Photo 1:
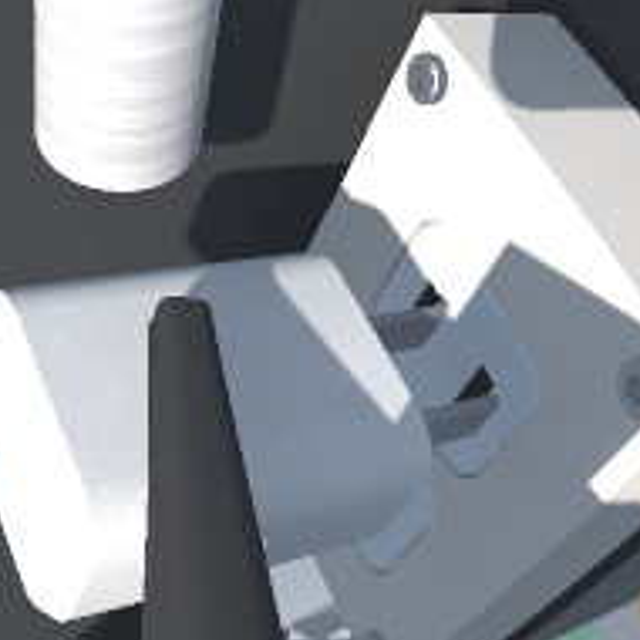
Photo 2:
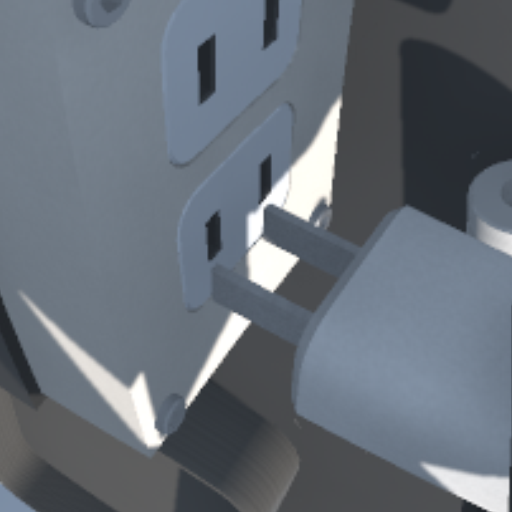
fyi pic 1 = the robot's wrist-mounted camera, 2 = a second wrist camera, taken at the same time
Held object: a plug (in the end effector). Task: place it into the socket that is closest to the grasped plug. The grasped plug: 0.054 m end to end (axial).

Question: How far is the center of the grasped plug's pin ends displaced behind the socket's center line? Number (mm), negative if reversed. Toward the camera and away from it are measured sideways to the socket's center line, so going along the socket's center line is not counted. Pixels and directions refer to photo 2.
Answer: -0.2

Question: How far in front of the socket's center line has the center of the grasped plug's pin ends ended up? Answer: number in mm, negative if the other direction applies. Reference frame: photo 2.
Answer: +0.2

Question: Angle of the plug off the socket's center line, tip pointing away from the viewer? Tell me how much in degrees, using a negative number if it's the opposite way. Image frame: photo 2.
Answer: -2

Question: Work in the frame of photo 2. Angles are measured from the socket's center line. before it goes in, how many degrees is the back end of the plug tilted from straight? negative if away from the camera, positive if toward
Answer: -2°

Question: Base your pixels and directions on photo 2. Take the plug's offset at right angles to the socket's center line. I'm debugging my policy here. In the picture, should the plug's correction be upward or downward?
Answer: Upward

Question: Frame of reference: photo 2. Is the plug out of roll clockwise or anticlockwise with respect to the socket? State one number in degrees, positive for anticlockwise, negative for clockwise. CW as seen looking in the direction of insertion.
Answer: 0

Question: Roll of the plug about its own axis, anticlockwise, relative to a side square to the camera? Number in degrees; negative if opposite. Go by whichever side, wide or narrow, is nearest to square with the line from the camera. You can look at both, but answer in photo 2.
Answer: -35
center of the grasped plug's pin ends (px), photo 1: (459, 369)
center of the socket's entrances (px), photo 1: (447, 351)
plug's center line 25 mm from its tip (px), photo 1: (280, 406)
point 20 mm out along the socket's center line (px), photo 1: (309, 381)
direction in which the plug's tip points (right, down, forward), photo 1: [0.90, -0.12, 0.43]
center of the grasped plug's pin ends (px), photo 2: (239, 249)
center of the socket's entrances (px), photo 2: (240, 206)
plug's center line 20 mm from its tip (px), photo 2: (369, 316)
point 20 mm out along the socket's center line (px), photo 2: (370, 266)
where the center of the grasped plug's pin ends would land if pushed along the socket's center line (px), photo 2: (223, 242)
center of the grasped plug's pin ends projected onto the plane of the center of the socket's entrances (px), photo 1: (476, 364)

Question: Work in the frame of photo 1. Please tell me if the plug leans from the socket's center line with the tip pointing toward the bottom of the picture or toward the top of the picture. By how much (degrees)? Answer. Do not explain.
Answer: 1° down

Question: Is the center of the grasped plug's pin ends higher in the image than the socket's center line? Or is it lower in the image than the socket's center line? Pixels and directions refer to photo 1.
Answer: lower
